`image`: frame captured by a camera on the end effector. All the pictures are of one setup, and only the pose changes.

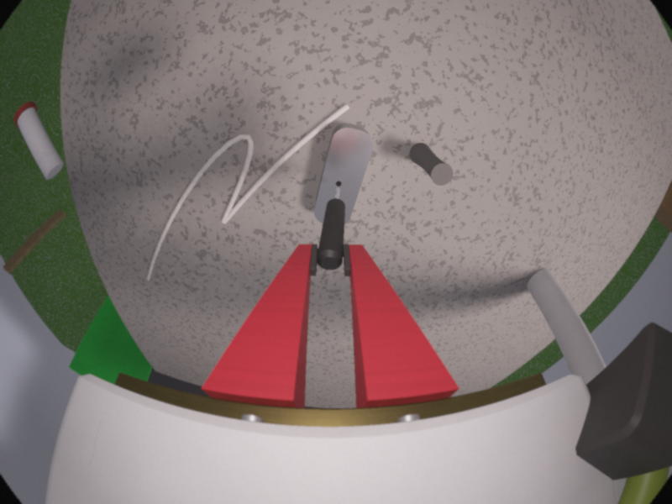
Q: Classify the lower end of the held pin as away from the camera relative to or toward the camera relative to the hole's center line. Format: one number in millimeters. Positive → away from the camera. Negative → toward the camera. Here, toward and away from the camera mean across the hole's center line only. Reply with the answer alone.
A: -2.1
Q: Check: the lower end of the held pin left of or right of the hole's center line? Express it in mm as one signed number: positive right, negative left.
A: -0.5
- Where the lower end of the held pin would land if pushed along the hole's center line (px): [337, 181]
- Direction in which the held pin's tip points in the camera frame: [0.06, -0.62, 0.79]

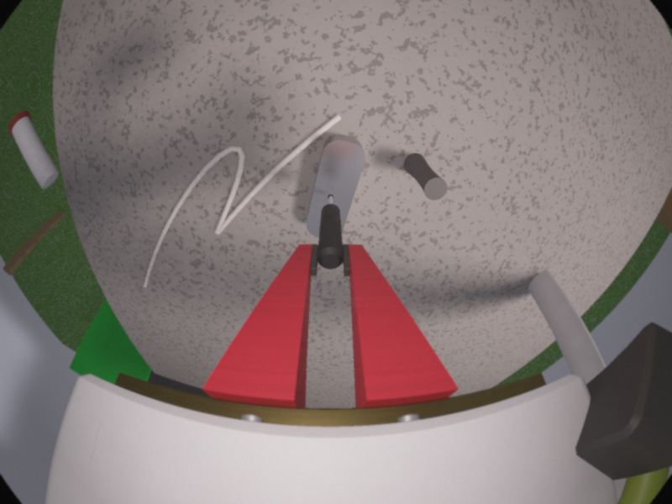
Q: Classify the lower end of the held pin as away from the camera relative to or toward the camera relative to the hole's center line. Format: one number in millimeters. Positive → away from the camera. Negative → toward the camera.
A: -2.8
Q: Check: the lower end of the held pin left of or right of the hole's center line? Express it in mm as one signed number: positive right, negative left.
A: 0.3
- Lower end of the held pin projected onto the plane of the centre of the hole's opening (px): [330, 193]
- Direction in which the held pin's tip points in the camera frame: [-0.02, -0.54, 0.84]

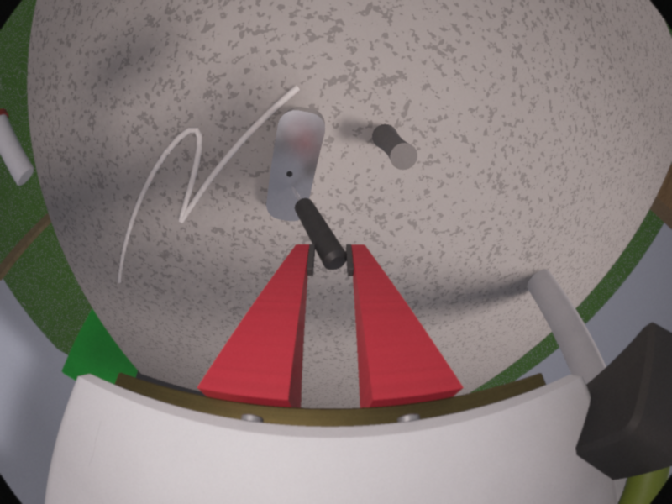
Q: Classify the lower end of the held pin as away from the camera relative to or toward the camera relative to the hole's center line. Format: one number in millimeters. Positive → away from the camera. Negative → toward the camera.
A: 8.1
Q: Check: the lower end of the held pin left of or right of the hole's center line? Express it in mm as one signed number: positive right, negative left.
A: 3.8
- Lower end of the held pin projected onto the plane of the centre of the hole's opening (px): [292, 186]
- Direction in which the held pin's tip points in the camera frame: [-0.37, -0.61, 0.70]

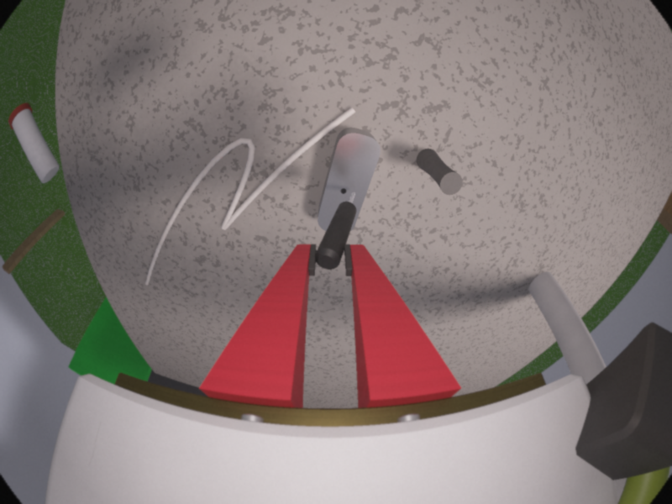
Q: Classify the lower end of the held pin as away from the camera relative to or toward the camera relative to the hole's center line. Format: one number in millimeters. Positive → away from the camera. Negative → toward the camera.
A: -0.1
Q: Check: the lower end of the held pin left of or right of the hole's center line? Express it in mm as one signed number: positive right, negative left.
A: 7.1
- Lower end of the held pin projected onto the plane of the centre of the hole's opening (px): [353, 189]
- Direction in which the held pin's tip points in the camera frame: [0.21, -0.57, 0.79]

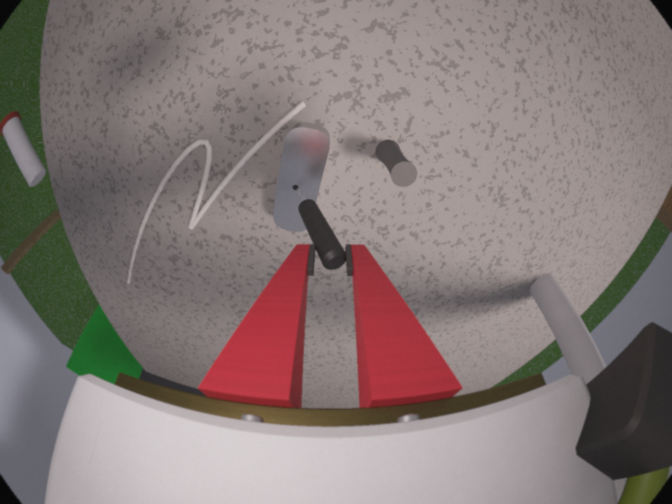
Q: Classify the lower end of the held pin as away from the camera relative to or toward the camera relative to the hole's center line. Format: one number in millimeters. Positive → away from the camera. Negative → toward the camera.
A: -0.8
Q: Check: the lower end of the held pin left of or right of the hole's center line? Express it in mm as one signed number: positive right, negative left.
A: 1.5
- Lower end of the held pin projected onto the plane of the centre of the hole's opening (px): [298, 187]
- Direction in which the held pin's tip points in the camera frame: [-0.33, -0.60, 0.73]

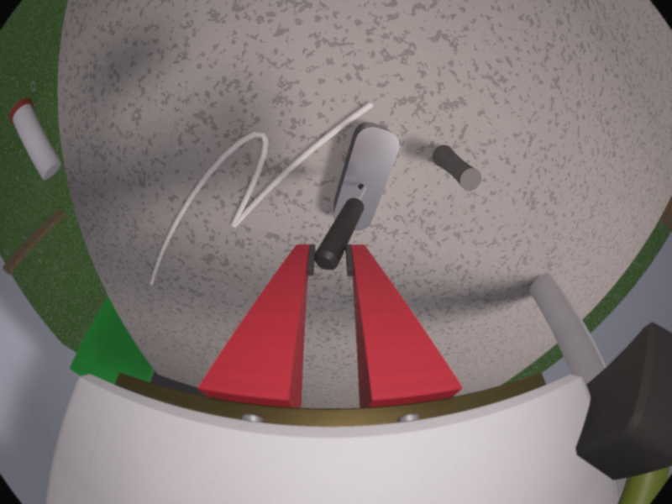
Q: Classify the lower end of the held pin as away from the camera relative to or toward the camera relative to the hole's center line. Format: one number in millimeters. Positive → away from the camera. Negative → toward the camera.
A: -0.9
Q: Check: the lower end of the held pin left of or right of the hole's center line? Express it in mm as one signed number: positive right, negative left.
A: 2.9
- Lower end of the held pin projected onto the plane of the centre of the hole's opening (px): [364, 184]
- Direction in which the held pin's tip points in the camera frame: [0.31, -0.62, 0.72]

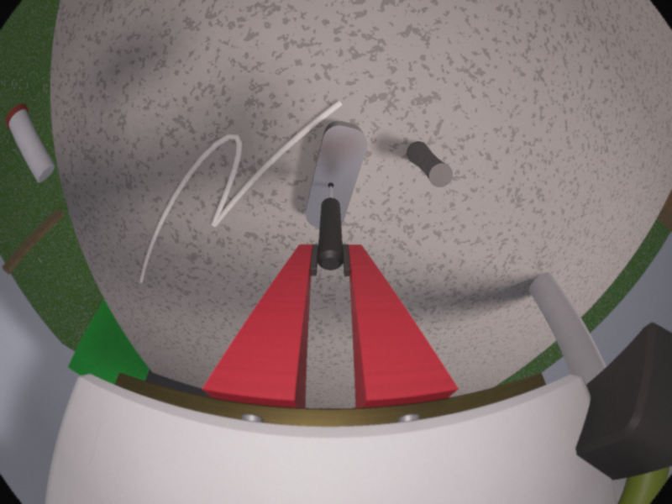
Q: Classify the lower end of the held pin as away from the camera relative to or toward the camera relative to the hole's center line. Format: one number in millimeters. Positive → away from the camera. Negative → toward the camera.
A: 0.0
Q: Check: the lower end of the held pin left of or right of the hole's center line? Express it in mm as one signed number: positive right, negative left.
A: 0.0
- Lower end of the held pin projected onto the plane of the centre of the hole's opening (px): [330, 185]
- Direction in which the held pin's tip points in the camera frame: [-0.01, -0.63, 0.78]
